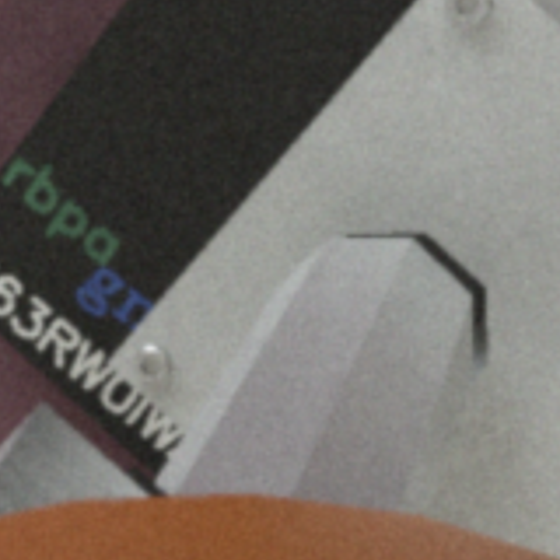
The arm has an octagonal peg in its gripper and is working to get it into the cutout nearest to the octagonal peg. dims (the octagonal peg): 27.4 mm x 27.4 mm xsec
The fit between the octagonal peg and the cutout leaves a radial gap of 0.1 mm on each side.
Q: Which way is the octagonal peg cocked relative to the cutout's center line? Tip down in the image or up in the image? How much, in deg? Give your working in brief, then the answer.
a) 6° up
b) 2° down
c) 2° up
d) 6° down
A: Tip at (373, 331)
30 mm back along its center line: (330, 425)
If it were straight, that would be at (328, 400)
The difference has a component of 24.7 px down in the image
At about 7.67 px/mm, that's 24.7 / 7.67 = 3.2 mm
Its back end leans asin(3.2 / 30) = 6° that way, so its tip points up in the image
Final answer: a
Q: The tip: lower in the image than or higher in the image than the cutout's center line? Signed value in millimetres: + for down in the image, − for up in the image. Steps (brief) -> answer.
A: Tip at (373, 331), cutout at (391, 327)
Gap along the axis ≈ 10.7 mm
Pushed straight in, it lands at (387, 311)
Its miss has a component of 16.1 px up in the image
Scale that way ≈ 6.64 px/mm
Offset = 16.1 / 6.64 = 2.4 mm
Final answer: -2.4
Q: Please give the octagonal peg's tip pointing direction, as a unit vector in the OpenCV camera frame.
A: [0.27, -0.45, 0.85]
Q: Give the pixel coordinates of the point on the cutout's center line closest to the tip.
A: (378, 348)
